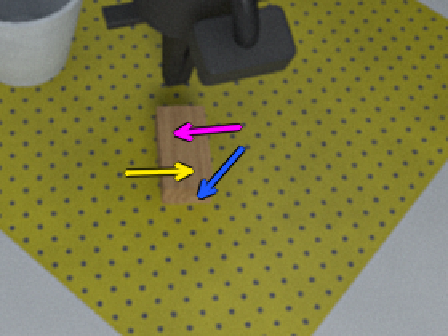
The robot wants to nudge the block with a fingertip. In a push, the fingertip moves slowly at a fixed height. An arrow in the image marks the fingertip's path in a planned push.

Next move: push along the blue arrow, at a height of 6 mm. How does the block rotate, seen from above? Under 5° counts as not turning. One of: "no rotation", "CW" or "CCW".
CW
